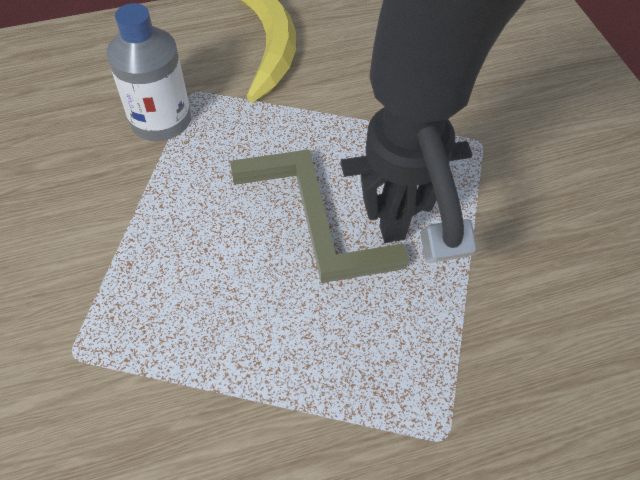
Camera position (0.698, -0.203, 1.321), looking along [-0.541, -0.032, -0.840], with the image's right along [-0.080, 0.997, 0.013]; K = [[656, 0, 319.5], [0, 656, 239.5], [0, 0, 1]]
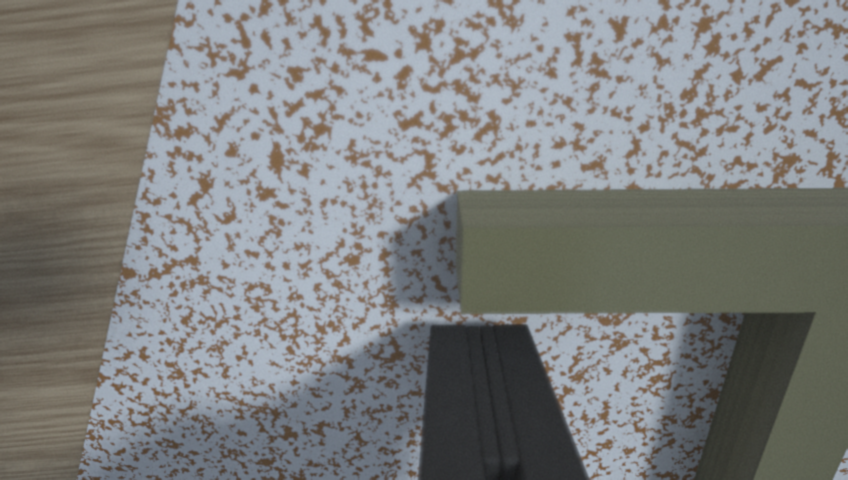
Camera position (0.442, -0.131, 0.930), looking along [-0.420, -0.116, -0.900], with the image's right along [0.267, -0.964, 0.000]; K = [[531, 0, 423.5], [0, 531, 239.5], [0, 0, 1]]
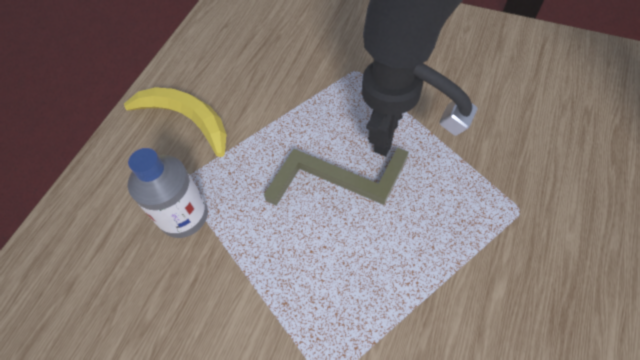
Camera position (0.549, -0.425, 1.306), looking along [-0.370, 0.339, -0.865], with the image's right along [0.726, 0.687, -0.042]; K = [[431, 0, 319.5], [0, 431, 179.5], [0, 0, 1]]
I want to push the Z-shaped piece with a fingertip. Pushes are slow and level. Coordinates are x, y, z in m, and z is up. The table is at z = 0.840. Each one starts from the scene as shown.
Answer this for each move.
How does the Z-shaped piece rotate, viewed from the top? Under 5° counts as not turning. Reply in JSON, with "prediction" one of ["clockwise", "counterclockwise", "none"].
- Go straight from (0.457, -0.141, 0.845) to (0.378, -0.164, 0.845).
{"prediction": "counterclockwise"}
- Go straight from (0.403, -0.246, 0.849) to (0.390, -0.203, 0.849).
{"prediction": "counterclockwise"}
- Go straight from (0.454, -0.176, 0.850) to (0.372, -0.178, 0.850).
{"prediction": "counterclockwise"}
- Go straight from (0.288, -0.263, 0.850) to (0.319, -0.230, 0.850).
{"prediction": "clockwise"}
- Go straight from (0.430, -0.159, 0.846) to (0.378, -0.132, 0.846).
{"prediction": "counterclockwise"}
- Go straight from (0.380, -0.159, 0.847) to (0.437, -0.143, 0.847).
{"prediction": "clockwise"}
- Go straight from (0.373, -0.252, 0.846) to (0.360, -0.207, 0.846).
{"prediction": "none"}
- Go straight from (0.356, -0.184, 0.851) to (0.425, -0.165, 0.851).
{"prediction": "clockwise"}
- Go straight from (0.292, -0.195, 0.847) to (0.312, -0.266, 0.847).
{"prediction": "counterclockwise"}
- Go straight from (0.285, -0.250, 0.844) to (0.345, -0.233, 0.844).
{"prediction": "none"}
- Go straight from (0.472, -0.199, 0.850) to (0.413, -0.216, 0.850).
{"prediction": "none"}
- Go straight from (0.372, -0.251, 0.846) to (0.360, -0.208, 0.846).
{"prediction": "none"}
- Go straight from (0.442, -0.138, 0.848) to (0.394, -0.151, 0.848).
{"prediction": "counterclockwise"}
